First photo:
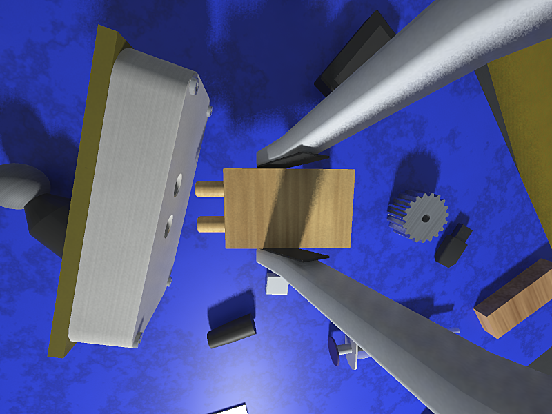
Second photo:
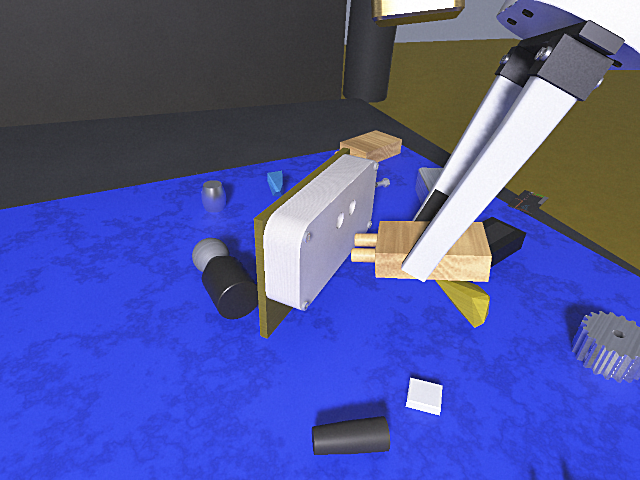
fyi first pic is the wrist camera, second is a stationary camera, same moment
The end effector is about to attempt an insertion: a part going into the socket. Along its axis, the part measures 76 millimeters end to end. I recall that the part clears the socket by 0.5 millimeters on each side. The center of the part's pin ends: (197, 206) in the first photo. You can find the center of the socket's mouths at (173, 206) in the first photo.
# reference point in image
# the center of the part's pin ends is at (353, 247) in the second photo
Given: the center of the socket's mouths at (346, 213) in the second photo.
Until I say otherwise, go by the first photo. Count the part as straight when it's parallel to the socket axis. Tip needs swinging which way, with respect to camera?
Toward the camera.
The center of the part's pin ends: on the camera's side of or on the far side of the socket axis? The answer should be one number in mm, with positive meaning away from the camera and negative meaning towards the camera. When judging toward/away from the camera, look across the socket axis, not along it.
19.8
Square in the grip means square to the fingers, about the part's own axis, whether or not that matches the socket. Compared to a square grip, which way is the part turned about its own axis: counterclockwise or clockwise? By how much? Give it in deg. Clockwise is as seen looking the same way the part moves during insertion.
Counterclockwise, 9.6°
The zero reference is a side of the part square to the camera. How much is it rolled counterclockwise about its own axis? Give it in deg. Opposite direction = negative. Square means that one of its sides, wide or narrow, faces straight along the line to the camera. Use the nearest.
9.6
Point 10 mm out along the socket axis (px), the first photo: (198, 212)
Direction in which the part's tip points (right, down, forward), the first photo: [-1.00, 0.00, -0.04]
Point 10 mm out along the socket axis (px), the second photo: (362, 218)
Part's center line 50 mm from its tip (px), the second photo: (439, 249)
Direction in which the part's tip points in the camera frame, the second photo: [-0.98, -0.02, 0.20]
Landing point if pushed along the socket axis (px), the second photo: (342, 243)
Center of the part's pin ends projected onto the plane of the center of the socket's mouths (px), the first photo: (182, 203)
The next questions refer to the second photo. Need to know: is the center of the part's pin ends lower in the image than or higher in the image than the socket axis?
Lower
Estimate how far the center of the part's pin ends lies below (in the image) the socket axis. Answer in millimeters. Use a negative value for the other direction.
17.9
